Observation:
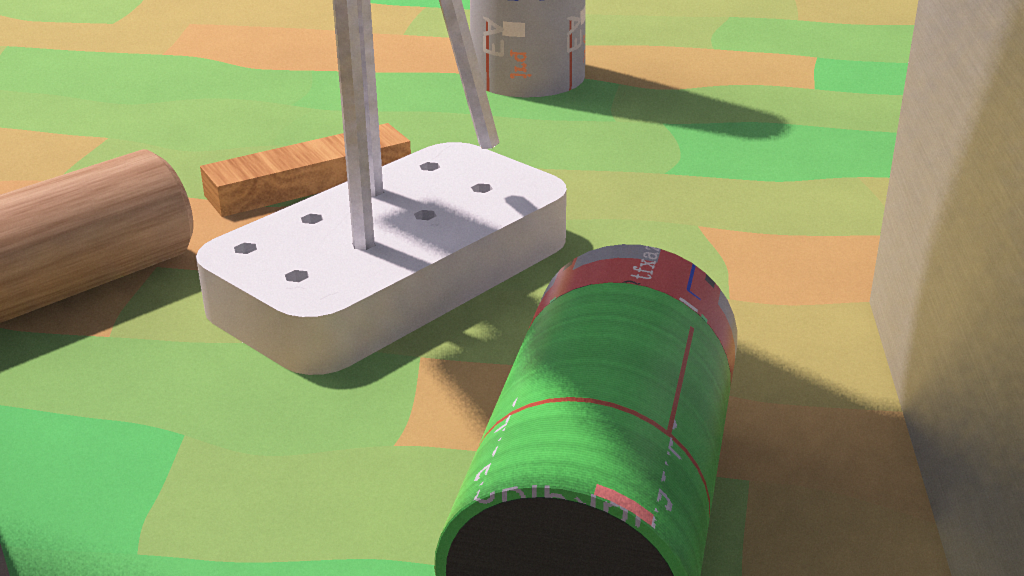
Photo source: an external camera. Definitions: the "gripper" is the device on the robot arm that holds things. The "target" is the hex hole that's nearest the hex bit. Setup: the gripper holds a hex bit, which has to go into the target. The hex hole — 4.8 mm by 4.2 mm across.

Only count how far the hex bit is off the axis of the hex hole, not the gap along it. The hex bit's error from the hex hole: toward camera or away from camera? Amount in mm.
Toward camera, 1.7 mm.
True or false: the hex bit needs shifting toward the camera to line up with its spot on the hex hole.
False
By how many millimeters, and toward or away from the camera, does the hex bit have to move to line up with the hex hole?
1.7 mm away from the camera.
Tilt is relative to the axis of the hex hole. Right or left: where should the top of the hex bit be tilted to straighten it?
right
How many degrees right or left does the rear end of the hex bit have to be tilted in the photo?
12.5° right.
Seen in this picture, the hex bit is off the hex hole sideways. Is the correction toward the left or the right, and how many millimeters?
Toward the left, 1.8 mm
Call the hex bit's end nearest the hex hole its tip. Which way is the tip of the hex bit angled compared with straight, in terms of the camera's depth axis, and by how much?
Away from the camera, 5.5°
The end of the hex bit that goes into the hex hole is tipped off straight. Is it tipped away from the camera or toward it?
away
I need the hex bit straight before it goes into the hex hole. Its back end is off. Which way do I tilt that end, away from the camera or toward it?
Away from the camera.
